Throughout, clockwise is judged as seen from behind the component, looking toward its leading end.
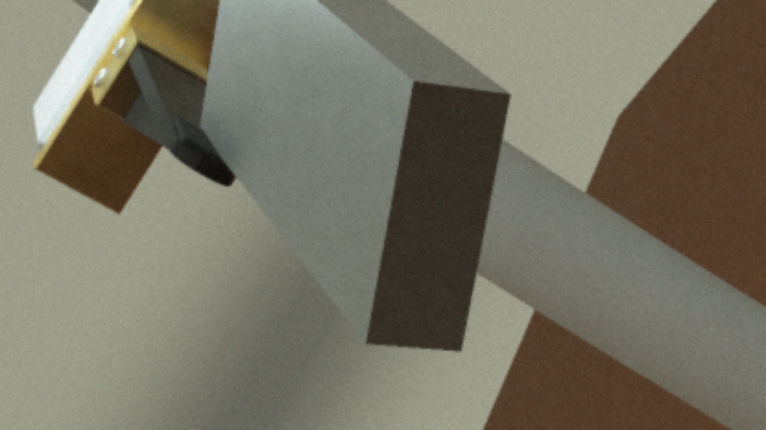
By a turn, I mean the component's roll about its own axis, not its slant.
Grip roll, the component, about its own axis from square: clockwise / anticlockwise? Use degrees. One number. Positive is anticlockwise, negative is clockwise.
-22.3
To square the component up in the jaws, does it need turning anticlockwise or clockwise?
Anticlockwise
